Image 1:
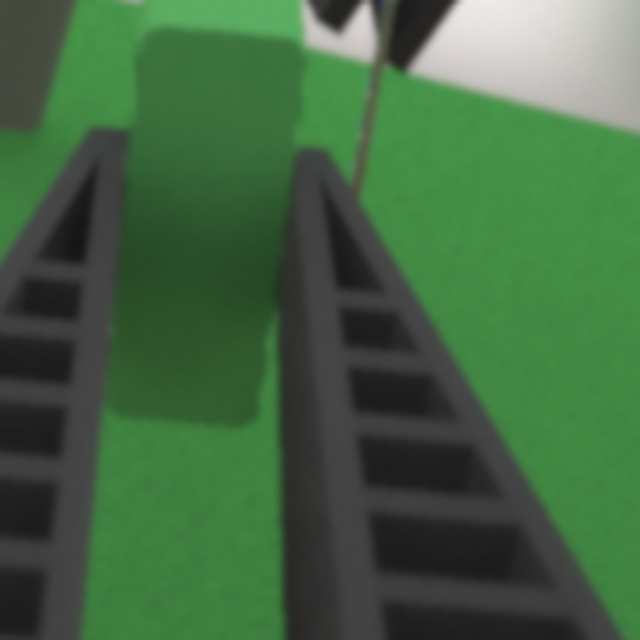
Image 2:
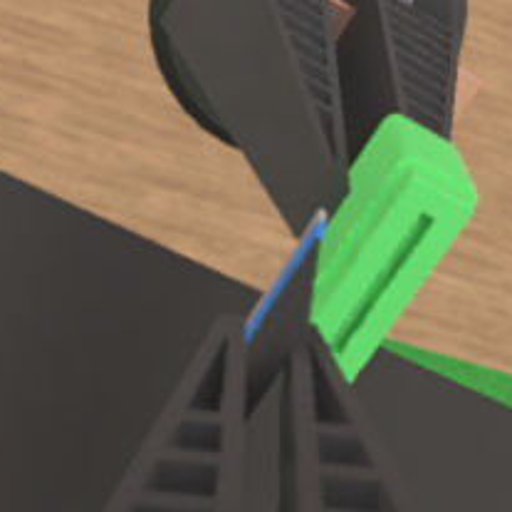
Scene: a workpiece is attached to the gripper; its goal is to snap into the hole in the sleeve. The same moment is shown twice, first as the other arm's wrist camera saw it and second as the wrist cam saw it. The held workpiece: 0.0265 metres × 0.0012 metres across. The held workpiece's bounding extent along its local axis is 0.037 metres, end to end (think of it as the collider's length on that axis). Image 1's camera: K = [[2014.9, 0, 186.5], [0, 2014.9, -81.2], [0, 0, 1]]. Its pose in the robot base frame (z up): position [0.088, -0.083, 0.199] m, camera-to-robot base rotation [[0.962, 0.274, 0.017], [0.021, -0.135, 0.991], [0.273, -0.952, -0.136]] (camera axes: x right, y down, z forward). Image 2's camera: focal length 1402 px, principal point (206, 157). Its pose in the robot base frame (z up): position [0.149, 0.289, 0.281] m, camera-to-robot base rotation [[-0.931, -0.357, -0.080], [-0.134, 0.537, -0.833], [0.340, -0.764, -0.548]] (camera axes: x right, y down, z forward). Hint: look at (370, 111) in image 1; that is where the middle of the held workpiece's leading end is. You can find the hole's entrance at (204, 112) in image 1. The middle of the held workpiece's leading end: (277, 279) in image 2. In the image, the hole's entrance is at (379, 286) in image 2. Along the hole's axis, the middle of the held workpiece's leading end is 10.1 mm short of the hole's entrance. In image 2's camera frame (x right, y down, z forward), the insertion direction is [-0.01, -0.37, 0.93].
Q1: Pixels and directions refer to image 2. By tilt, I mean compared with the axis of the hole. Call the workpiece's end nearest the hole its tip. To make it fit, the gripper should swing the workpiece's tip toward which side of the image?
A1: Left

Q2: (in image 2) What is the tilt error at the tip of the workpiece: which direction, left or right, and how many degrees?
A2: Right, 8°

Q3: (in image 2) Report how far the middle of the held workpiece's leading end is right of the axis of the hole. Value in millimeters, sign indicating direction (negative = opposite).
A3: -15.2

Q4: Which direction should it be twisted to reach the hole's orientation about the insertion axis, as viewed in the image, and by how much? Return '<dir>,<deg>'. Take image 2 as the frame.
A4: clockwise,2

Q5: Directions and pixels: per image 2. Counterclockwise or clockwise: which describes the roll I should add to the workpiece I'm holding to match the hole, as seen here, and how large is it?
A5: Clockwise, 2°.

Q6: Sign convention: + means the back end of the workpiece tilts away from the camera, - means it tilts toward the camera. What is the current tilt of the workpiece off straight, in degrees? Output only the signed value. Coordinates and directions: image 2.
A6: -3

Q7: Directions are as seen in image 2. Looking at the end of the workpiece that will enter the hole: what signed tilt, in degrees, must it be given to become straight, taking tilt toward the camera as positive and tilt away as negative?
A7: 3°

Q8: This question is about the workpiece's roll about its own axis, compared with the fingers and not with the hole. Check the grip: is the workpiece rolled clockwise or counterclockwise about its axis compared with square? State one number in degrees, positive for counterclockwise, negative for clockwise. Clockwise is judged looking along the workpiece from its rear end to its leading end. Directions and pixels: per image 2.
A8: -24

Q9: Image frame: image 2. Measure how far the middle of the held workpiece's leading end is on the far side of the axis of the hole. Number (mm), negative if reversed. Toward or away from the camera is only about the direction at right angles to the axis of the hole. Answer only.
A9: -9.7

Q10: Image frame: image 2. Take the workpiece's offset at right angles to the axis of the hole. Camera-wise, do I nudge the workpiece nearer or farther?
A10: farther
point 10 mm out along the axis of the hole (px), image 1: (204, 68)
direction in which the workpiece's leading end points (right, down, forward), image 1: [-0.14, 0.30, -0.94]
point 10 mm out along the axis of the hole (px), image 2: (388, 316)
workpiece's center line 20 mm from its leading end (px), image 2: (265, 343)
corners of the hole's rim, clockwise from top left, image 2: (422, 213), (435, 220), (339, 356), (326, 349)
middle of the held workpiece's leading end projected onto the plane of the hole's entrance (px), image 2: (274, 250)
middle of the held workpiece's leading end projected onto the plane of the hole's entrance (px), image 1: (377, 157)
